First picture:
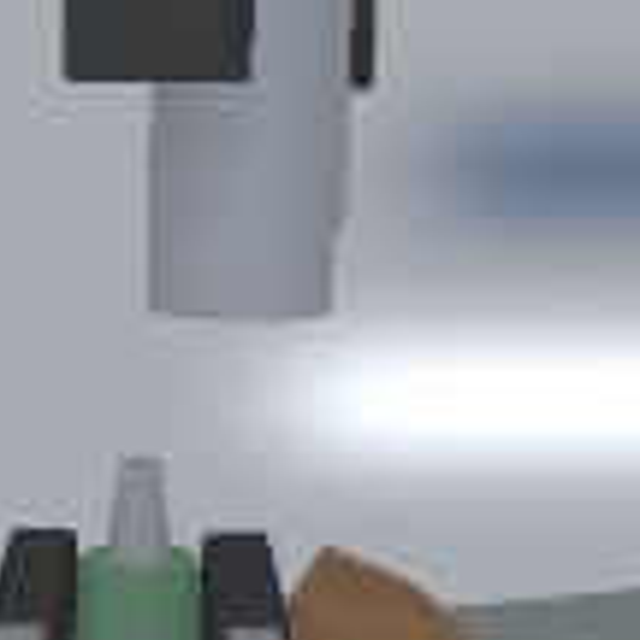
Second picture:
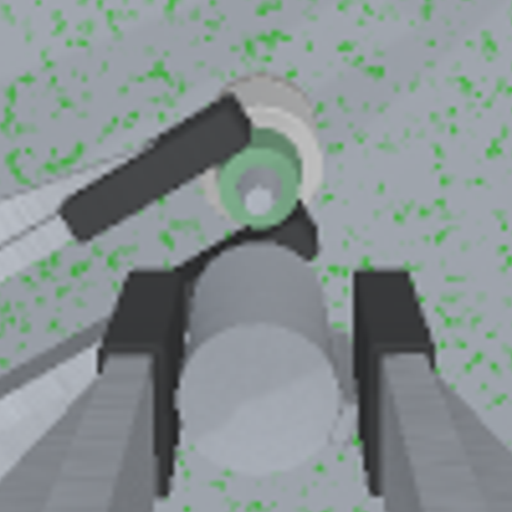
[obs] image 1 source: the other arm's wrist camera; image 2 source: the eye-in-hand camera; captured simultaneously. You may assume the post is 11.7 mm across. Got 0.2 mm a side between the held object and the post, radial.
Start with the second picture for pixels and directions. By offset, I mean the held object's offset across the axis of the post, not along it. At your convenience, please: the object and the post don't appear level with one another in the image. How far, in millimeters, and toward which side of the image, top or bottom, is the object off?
Toward the bottom, 9 mm
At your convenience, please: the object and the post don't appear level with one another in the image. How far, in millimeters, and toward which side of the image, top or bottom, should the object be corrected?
Toward the top, 9 mm
